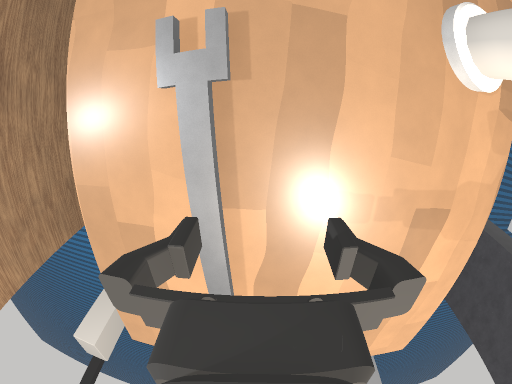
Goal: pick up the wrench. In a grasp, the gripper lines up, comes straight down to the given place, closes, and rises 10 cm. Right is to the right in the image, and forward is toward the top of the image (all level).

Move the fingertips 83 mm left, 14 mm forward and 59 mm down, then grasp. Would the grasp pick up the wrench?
No
